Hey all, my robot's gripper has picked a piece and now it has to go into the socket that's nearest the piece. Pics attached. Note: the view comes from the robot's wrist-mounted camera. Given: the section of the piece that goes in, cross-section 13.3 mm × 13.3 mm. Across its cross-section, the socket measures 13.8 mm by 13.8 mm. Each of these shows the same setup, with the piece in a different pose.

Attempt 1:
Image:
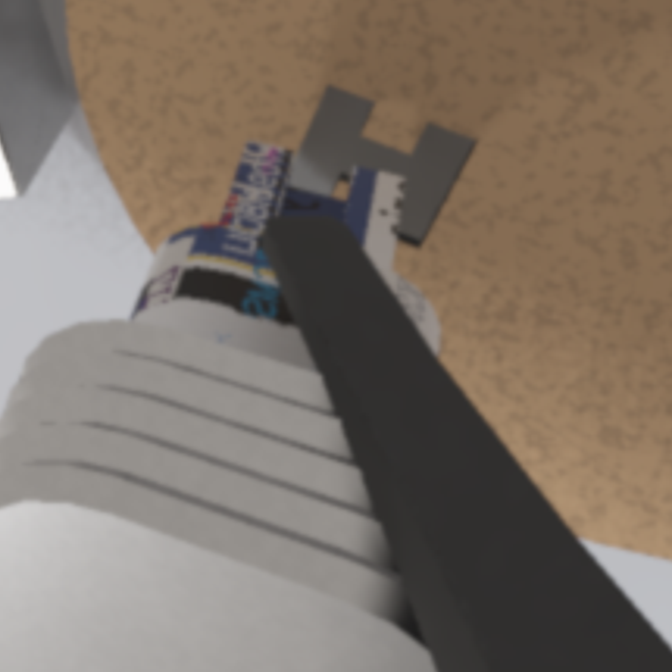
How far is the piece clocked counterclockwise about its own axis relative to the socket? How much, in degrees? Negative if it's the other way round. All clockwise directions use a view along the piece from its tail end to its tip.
10
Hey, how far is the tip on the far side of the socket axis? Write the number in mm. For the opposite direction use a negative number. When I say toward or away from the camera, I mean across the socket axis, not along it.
-0.6
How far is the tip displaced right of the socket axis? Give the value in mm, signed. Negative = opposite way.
-4.2
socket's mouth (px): [374, 167]
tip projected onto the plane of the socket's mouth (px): [329, 150]
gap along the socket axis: 11.1 mm

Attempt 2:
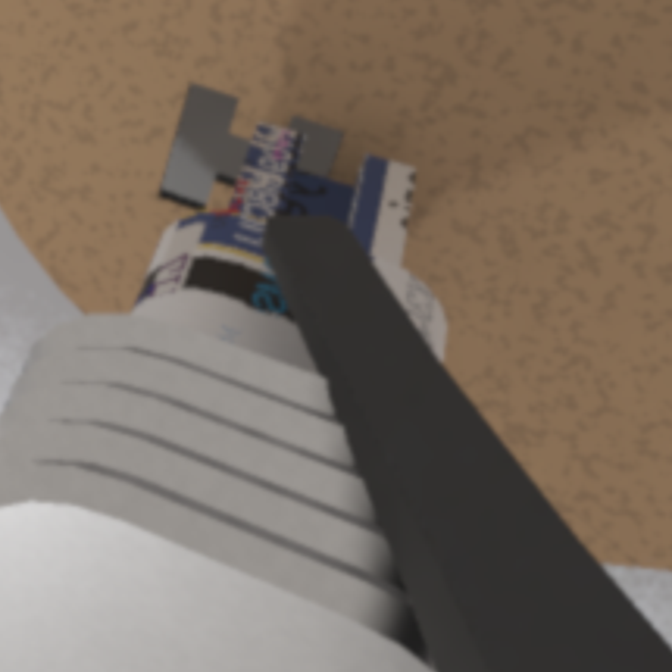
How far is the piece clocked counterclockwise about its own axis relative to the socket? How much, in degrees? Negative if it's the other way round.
2
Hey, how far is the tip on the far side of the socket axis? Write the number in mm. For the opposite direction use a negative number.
0.0
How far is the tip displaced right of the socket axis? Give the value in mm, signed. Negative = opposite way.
6.7
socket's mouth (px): [246, 166]
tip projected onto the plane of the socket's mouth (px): [320, 189]
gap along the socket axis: 1.5 mm
